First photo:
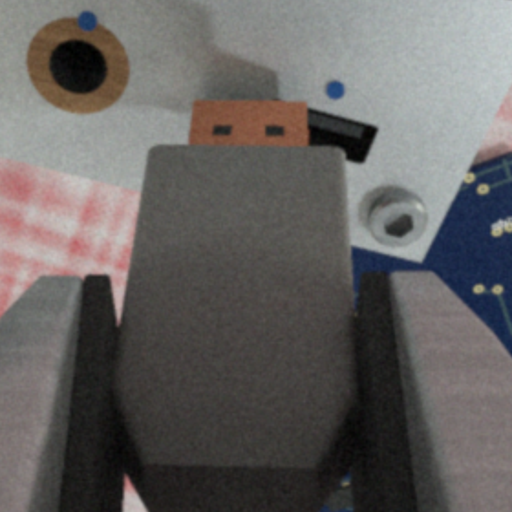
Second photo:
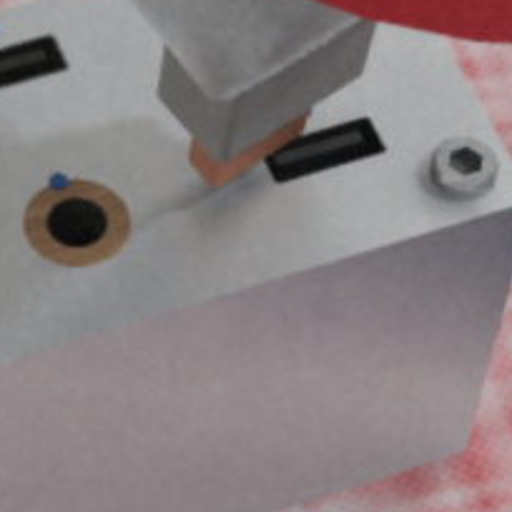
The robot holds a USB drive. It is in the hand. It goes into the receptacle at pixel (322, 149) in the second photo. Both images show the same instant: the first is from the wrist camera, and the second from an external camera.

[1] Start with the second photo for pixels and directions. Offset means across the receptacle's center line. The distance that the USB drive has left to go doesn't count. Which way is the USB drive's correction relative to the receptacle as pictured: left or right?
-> Right
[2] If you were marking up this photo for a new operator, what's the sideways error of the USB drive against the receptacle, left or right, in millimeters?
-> Left, 7.8 mm
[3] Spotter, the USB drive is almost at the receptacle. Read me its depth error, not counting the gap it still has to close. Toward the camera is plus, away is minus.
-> +3.2 mm
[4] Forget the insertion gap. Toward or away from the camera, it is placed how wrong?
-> Too much toward the camera
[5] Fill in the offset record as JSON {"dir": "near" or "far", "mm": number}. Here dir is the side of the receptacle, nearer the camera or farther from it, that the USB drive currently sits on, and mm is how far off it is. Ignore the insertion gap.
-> {"dir": "near", "mm": 3.2}
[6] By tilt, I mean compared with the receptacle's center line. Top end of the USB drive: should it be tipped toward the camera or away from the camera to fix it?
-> away
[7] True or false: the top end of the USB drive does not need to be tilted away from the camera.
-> False
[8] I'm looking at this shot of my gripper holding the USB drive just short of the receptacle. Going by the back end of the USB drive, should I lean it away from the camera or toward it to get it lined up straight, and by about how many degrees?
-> Away from the camera, 6°
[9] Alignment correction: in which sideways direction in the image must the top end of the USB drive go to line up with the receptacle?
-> Left
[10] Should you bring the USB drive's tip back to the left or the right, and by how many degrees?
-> The right, 3°
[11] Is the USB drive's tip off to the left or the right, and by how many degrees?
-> The left, 3°
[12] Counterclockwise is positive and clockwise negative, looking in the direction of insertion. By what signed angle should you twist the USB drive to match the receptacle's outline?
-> -17°
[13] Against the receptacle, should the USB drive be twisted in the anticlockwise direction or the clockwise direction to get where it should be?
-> clockwise
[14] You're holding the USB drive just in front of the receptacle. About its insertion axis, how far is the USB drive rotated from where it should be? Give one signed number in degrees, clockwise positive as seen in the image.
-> -17°
